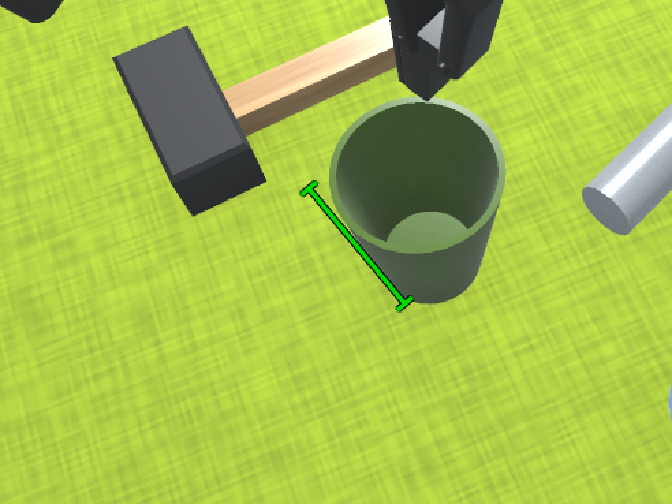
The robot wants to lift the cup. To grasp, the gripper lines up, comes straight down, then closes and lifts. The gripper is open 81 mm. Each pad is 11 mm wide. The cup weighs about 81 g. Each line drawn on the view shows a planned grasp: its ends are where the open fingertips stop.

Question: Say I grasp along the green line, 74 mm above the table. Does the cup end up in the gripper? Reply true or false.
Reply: false
